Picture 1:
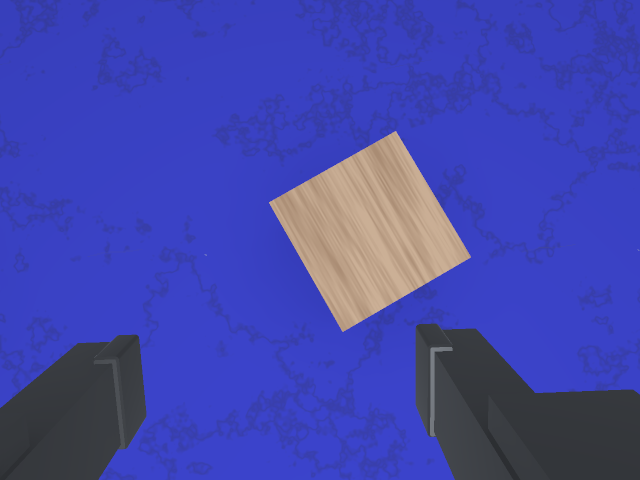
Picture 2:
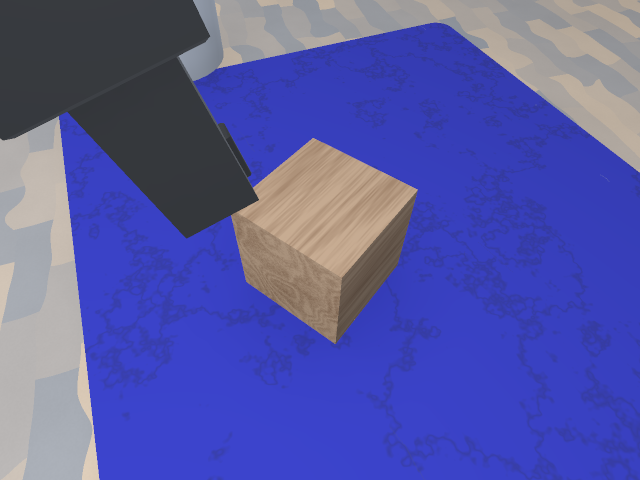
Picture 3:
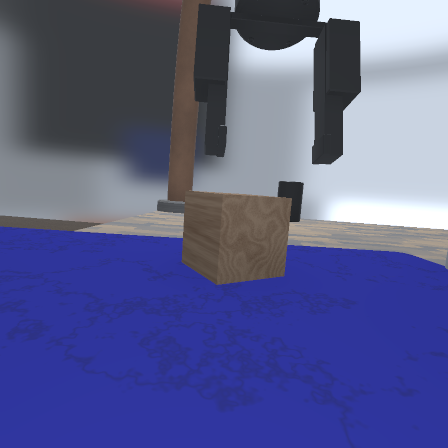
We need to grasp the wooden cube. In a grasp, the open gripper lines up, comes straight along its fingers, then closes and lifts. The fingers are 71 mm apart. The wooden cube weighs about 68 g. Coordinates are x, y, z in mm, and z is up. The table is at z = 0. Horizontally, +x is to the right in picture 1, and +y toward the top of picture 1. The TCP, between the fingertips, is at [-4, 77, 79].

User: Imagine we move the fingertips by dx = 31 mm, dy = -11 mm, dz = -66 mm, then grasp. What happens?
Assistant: The fingers miss it, and close on air.
